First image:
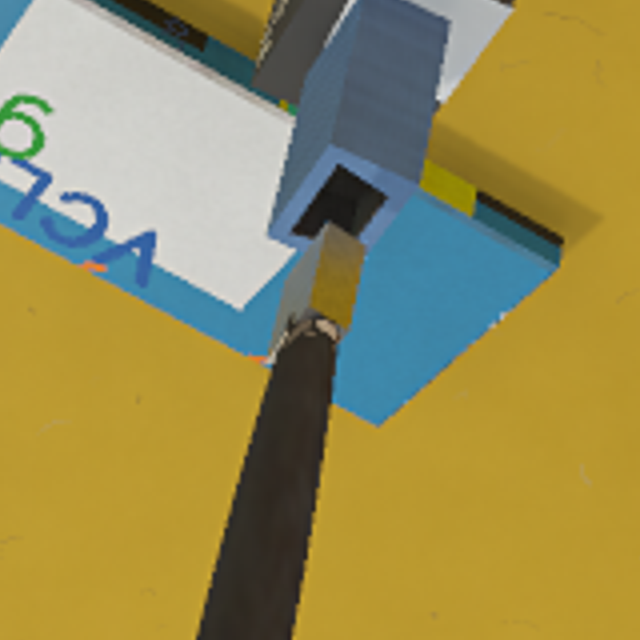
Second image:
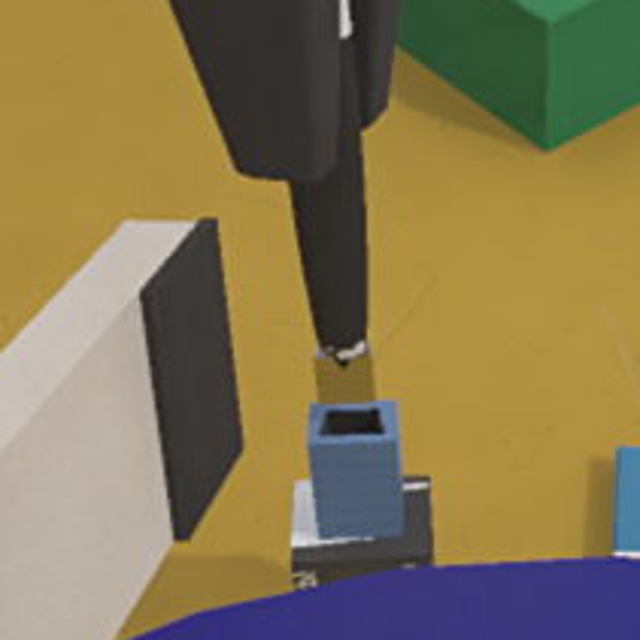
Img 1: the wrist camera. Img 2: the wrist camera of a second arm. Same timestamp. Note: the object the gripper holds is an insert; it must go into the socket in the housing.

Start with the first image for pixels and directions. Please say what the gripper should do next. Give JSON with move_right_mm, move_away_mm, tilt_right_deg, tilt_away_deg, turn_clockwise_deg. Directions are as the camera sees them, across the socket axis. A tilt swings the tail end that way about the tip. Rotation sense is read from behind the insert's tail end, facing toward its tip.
{"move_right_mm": 0.2, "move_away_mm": 0.3, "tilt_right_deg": 0, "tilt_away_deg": 0, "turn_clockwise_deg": 0}
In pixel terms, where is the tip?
(328, 258)
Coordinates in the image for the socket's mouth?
(340, 211)
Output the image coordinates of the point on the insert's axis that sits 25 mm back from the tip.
(262, 553)
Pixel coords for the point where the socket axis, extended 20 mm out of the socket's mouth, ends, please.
(291, 431)
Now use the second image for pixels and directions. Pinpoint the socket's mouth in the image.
(352, 422)
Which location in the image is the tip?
(347, 395)
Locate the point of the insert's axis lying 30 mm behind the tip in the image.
(328, 197)
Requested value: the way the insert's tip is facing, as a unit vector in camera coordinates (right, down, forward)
[-0.08, 0.74, 0.67]
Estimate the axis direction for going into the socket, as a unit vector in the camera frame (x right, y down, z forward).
[-0.08, 0.74, 0.67]
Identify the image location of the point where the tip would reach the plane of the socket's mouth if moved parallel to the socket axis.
(350, 423)
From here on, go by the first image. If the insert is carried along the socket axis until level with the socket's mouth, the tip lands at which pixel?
(339, 208)
